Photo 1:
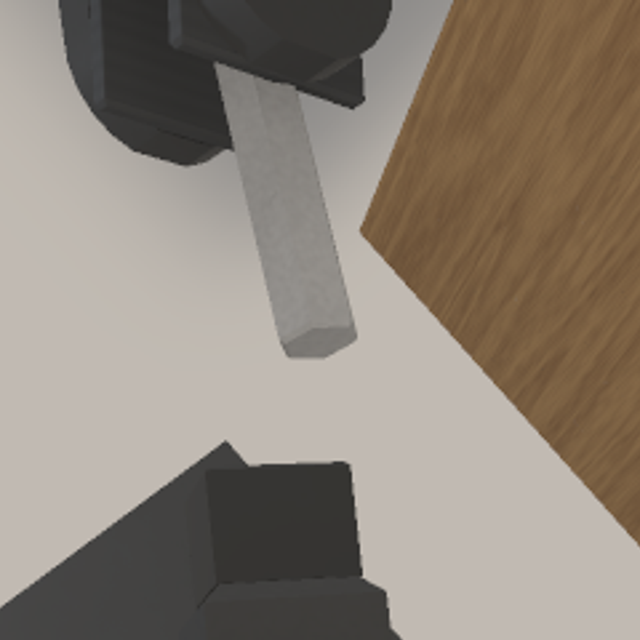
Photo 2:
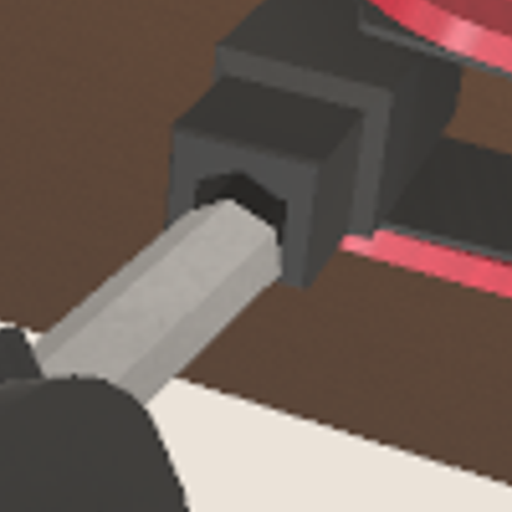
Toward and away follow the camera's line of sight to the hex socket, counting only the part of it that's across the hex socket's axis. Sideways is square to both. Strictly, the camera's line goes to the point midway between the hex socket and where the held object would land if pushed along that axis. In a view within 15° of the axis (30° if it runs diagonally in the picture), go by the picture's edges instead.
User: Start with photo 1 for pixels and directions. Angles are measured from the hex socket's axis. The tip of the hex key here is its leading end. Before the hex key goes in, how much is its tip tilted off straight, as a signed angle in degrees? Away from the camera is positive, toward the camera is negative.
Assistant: -7.2°

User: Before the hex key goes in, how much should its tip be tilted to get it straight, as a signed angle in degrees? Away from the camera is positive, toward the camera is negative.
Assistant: +7.2°

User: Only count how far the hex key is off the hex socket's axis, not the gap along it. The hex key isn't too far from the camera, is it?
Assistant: No, it isn't.

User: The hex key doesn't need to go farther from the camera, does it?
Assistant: Yes, it does.

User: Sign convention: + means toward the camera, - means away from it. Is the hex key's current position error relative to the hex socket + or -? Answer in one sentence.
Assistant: The error is +.

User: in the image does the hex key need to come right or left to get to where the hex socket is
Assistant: left

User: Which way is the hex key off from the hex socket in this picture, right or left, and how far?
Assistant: Right, 6.1 mm

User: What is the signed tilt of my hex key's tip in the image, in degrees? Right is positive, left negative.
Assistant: 6.5°

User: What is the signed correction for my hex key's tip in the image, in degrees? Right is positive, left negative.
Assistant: -6.5°
